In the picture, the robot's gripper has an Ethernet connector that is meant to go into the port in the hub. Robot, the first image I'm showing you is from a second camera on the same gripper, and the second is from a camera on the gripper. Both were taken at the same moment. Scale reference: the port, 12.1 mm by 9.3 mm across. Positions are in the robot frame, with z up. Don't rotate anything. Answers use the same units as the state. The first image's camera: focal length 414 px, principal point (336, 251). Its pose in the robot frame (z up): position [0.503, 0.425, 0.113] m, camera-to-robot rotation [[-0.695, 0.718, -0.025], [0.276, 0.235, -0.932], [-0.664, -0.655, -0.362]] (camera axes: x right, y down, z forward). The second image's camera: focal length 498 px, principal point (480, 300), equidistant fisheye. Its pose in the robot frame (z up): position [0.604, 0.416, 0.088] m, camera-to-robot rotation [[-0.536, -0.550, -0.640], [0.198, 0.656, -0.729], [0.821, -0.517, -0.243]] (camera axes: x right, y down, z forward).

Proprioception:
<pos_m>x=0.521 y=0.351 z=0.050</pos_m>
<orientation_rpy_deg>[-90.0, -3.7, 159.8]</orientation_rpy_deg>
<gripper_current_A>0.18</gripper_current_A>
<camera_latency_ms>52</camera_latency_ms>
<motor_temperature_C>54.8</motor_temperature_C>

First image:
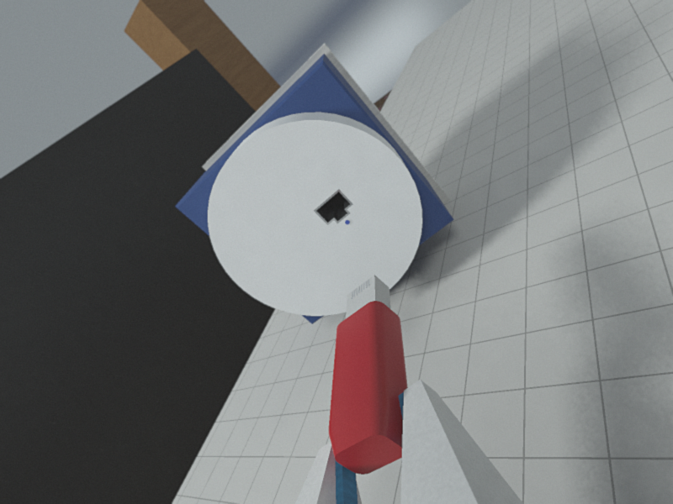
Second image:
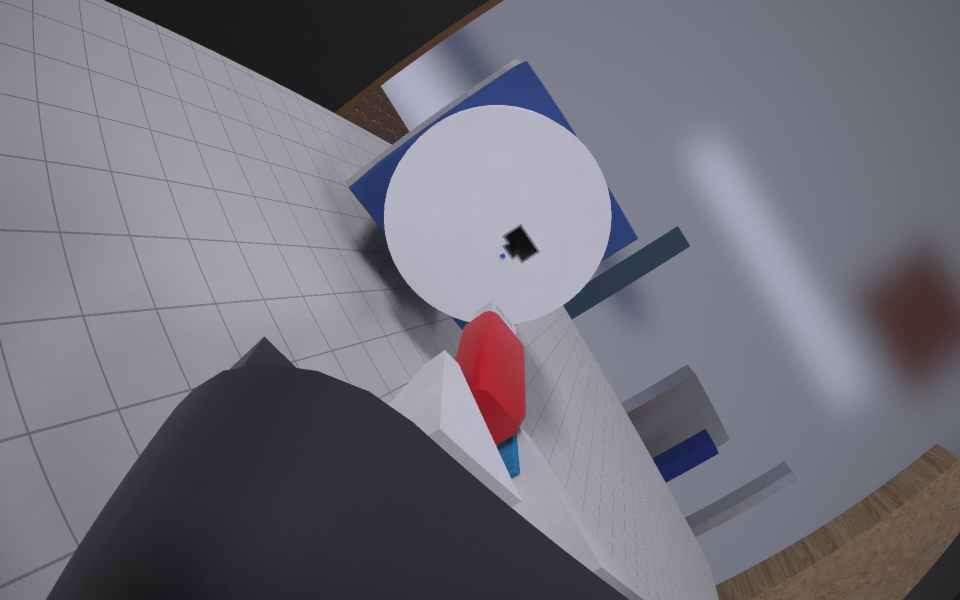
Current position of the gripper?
x=0.521 y=0.351 z=0.050
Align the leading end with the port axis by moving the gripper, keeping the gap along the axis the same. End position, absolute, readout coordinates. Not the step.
x=0.522 y=0.351 z=0.064
